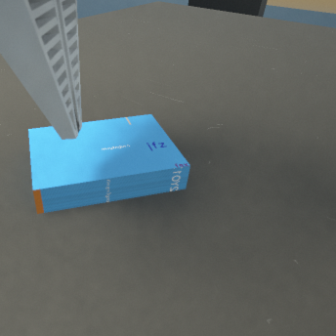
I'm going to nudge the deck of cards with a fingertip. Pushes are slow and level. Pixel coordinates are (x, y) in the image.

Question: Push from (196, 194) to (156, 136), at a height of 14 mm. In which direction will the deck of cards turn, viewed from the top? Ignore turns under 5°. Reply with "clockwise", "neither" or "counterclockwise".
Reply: counterclockwise
